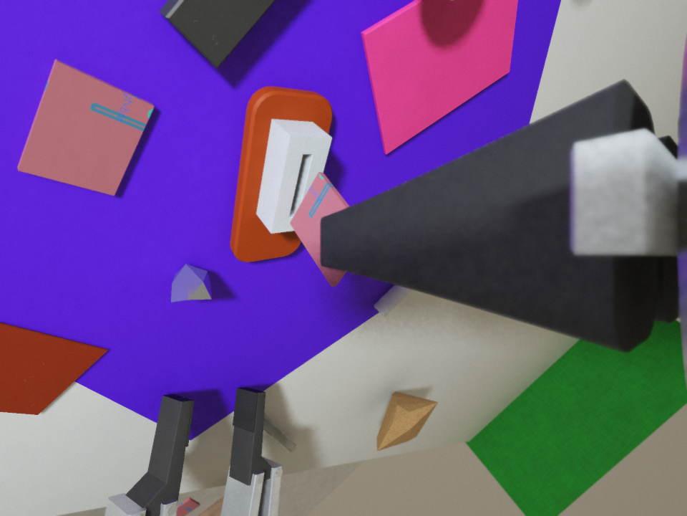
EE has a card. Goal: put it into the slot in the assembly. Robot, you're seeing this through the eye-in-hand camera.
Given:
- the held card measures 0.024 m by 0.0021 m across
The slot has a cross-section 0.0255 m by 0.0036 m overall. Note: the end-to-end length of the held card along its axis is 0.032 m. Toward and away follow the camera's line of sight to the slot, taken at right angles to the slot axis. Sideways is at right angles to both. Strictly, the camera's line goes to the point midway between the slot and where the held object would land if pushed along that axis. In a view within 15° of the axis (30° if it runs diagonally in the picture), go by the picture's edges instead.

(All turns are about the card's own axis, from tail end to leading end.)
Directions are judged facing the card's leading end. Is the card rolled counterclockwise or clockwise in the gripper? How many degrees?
0 deg
